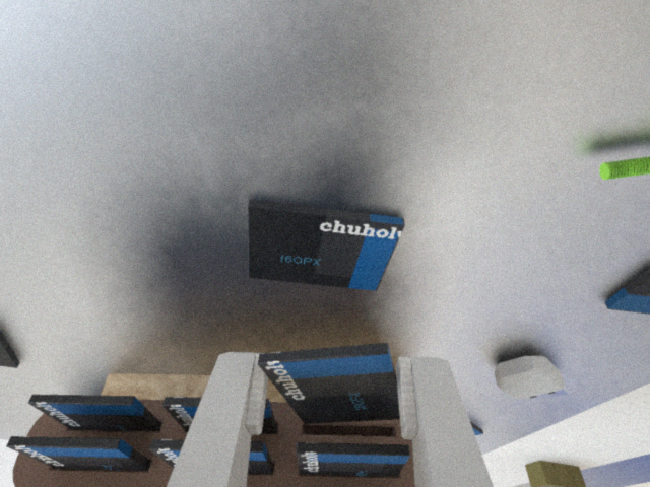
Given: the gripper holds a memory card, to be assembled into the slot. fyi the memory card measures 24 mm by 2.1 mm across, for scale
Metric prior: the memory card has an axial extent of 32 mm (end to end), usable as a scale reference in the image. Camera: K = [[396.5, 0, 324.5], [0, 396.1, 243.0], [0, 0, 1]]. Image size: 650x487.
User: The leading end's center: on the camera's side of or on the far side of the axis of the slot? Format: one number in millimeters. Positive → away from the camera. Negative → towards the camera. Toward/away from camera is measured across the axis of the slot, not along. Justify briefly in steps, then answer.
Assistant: Leading end at (353, 417), slot at (348, 430)
Gap along the axis ≈ 13.4 mm
Pushed straight in, it lands at (351, 434)
Its miss has a component of 3.4 px towards the camera
Scale that way ≈ 4.03 px/mm
Offset = 3.4 / 4.03 = 0.8 mm
=> -0.8

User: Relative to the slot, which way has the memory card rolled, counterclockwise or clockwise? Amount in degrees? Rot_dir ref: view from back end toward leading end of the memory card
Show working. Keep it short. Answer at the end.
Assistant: Across its leading end, its midline runs from (305, 419) to (405, 414)
Matched to the slot, that would run from (304, 420) to (405, 414)
So it's rolled about 1° clockwise
=> Clockwise, 1 deg

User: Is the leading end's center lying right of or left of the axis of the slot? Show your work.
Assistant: Leading end at (353, 417), slot at (348, 430)
Gap along the axis ≈ 13.4 mm
Pushed straight in, it lands at (351, 434)
Its miss has a component of 3.2 px right
Scale that way ≈ 3.85 px/mm
Offset = 3.2 / 3.85 = 0.8 mm
=> Right

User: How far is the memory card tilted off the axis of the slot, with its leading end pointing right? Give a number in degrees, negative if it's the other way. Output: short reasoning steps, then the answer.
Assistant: Leading end at (353, 417)
30 mm back along its center line: (323, 358)
If it were straight, that would be at (361, 362)
The difference has a component of 38.9 px left
At about 5.55 px/mm, that's 38.9 / 5.55 = 7.0 mm
Its back end leans asin(7.0 / 30) = 13° that way, so its leading end points right
=> 13
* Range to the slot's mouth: 11.6 cm
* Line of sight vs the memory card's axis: 22 deg
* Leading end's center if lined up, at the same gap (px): (350, 413)
